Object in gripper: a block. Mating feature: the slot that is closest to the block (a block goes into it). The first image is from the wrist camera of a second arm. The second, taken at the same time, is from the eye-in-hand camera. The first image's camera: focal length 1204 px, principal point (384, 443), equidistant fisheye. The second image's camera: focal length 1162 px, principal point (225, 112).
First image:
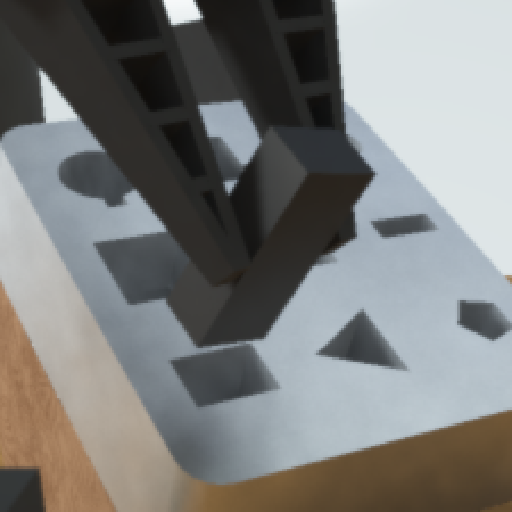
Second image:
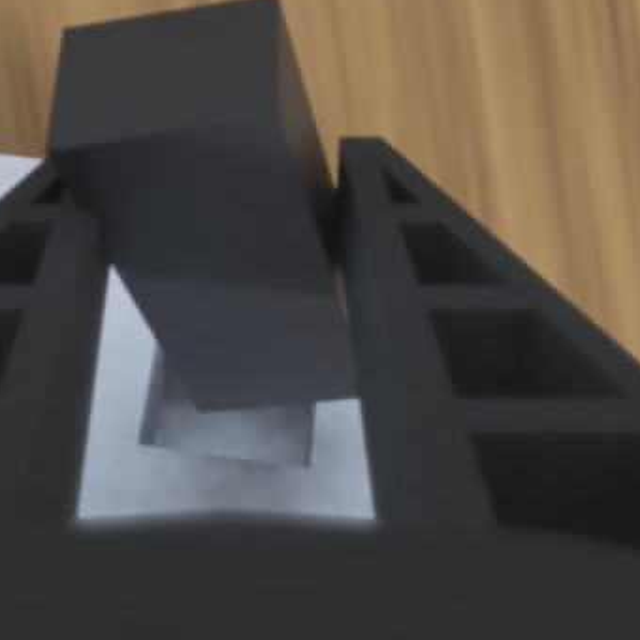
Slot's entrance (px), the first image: (225, 374)
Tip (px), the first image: (214, 321)
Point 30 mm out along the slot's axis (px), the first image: (249, 272)
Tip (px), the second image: (283, 350)
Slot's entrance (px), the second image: (231, 393)
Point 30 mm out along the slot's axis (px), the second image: (232, 299)
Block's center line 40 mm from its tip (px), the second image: (190, 130)
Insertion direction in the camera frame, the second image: [0.00, 0.53, 0.85]
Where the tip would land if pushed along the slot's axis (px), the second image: (277, 400)
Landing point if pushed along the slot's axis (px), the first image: (202, 379)

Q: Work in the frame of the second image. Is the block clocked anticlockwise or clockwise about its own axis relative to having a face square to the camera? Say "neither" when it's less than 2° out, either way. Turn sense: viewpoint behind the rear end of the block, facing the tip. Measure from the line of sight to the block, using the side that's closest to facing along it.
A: Clockwise

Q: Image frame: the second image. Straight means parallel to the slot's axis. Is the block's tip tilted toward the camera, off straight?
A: Yes.

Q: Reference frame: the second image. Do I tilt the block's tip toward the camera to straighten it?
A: No.

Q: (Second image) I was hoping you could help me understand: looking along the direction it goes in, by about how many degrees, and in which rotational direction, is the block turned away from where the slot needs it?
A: 7.7° counterclockwise
